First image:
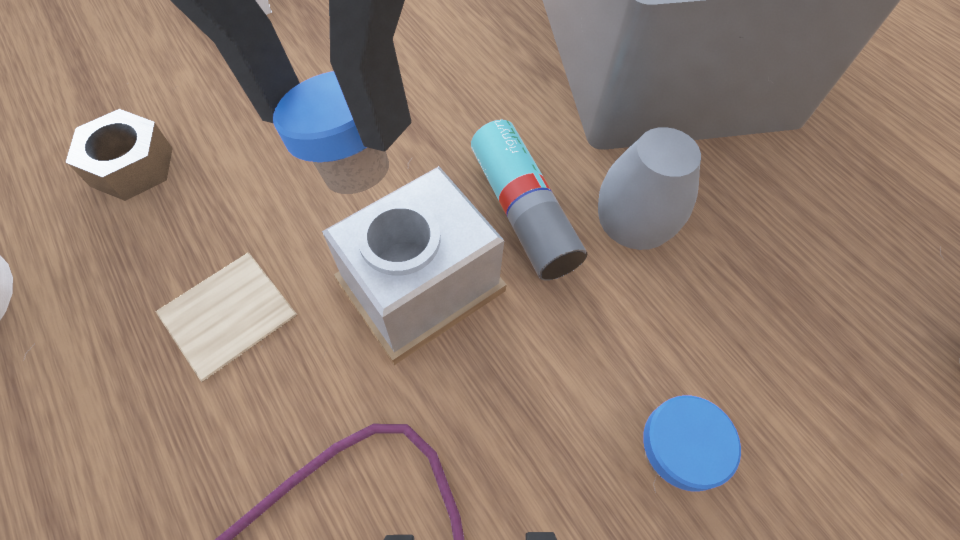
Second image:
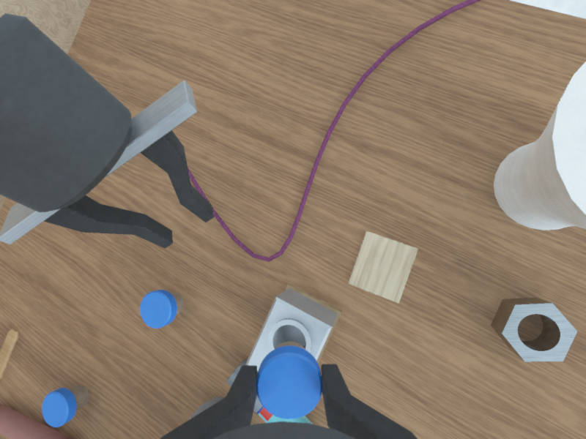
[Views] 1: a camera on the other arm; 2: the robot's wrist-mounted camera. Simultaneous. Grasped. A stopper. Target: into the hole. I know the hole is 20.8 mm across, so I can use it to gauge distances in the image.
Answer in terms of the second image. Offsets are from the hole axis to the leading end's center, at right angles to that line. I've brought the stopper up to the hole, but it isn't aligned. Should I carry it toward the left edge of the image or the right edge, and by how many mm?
The left edge, 8.6 mm
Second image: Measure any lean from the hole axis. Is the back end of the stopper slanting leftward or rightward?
It slants rightward.
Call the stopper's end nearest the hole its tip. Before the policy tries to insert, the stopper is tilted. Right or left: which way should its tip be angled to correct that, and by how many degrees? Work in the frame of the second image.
Right, 14.2 degrees
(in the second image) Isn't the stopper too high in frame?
Yes
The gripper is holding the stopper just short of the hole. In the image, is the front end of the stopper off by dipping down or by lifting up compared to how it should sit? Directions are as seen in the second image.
up
